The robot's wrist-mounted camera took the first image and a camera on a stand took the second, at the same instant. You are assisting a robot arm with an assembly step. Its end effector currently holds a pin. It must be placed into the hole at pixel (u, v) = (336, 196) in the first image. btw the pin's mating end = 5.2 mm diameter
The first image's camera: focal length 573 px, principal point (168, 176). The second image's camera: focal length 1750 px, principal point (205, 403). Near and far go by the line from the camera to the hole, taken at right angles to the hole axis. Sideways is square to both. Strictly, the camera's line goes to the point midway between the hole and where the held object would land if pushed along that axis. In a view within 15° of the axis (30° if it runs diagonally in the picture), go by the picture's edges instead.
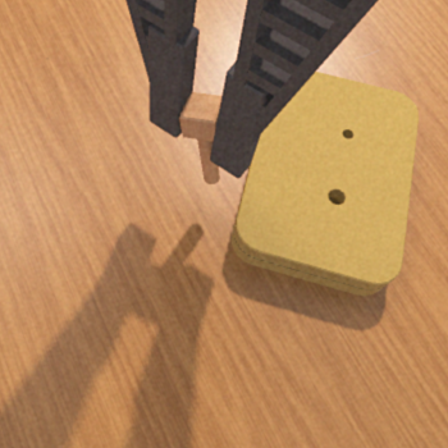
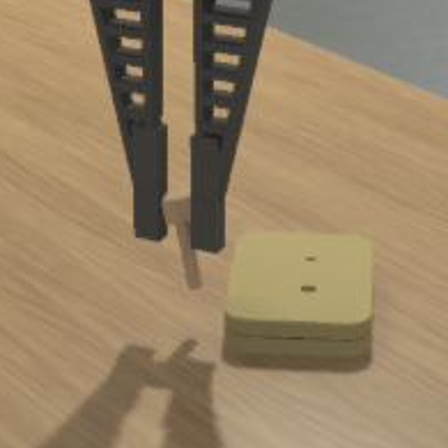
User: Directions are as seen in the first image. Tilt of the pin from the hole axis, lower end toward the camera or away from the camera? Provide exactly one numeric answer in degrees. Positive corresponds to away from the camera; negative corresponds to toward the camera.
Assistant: -3
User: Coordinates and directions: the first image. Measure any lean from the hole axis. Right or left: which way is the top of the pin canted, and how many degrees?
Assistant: Left, 12 degrees
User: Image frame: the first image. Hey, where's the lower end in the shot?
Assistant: (211, 177)
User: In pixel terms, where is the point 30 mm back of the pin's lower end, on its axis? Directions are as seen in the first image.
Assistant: (203, 116)
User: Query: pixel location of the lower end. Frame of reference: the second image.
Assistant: (195, 286)
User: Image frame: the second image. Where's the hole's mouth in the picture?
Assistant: (308, 288)
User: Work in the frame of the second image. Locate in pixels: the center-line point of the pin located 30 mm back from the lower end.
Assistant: (179, 206)
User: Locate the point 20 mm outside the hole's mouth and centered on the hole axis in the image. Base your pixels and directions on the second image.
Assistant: (310, 237)
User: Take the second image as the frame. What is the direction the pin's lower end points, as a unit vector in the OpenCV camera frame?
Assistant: [0.19, 0.89, 0.41]
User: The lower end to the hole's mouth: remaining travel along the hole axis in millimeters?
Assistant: 2.0 mm
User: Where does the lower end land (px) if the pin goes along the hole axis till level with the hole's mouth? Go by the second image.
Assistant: (195, 291)
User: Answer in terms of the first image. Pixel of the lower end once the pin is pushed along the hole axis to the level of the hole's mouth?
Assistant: (211, 180)
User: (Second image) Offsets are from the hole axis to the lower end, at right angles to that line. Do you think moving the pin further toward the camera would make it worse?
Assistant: Yes
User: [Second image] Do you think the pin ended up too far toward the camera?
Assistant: Yes
